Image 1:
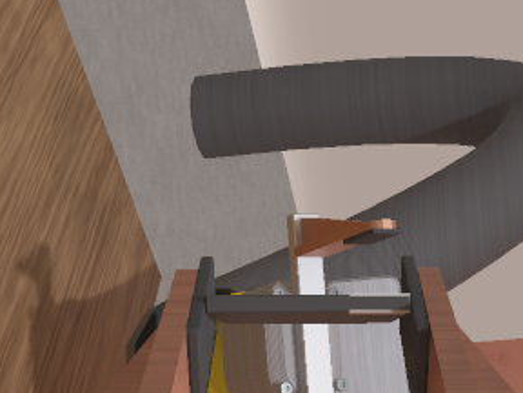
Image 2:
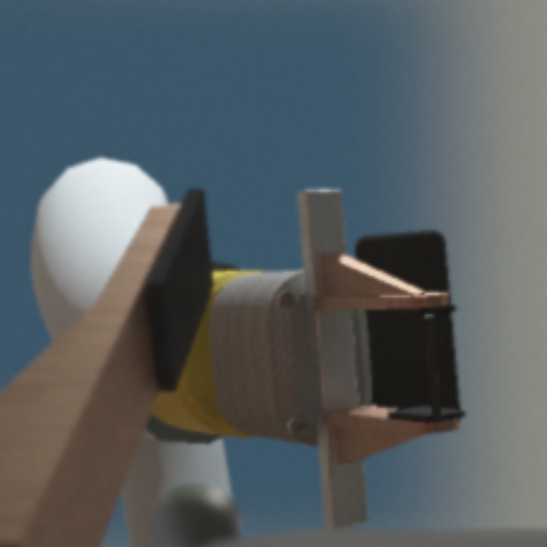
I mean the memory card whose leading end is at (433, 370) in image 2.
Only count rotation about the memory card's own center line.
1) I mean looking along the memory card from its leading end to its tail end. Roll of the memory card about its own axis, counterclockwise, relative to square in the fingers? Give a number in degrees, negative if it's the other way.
0
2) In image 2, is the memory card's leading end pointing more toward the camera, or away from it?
Toward
